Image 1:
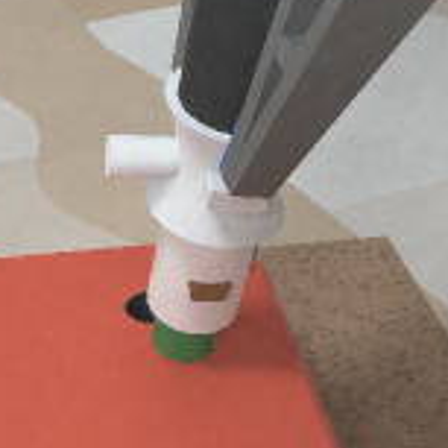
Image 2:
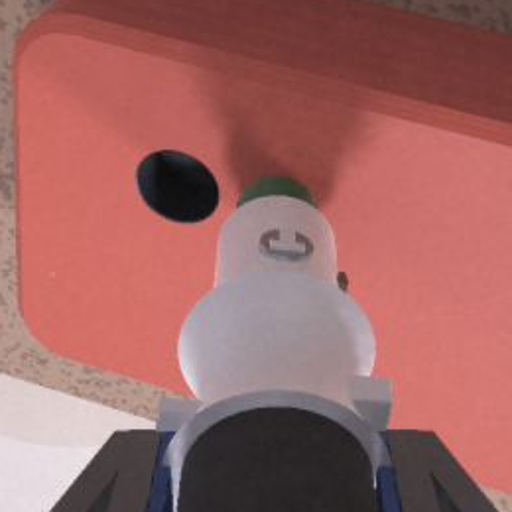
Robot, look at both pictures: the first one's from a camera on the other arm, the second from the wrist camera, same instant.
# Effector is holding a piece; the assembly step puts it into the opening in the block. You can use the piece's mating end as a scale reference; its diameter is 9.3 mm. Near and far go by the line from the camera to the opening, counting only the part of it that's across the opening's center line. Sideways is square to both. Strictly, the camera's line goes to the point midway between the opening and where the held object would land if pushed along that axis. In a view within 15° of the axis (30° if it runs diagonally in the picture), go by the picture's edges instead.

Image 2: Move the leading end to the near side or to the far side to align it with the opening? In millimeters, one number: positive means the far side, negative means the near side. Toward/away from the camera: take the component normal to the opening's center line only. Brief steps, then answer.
Image 2: leading end at [276, 209], opening at [177, 187]
Image 1: leading end at [182, 340], opening at [159, 306]
Let g be the gap along the axis, d the offset away from image 2's camera, and s the offset to the right in image 2
s ≈ 11.4 mm
In image 2 it looks -3.6 mm out along the axis: 0.66 g + 0.75 d - 0.05 s = -3.6
In image 1 it looks 3.2 mm across the axis (right is positive): -0.99 d - 0.17 s = 3.2
Solving: g = 1.3 mm, d = -5.2 mm
Answer: 5.2

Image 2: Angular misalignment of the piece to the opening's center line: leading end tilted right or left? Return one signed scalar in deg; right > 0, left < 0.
-11

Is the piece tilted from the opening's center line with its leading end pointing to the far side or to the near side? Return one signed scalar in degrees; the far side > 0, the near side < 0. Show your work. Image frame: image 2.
Leading end at [276, 209]
30 mm back along its center line: [276, 383]
If it were straight, that would be at [189, 403]
The difference has a component of 47.0 px to the near side
At about 7.53 px/mm, that's 47.0 / 7.53 = 6.2 mm
Its back end leans asin(6.2 / 30) = 12° that way, so its leading end points to the far side
Answer: 12
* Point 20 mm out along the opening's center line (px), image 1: [155, 187]
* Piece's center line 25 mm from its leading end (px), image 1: [214, 206]
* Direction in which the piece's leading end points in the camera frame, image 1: [-0.09, 0.70, 0.70]
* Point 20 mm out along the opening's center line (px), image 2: [110, 298]
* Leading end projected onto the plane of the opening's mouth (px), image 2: [279, 202]
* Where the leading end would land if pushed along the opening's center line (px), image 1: [183, 348]

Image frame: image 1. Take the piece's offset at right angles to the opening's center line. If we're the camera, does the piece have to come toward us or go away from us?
away from us

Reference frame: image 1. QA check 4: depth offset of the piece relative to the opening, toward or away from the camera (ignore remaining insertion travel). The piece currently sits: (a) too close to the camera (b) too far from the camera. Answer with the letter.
a
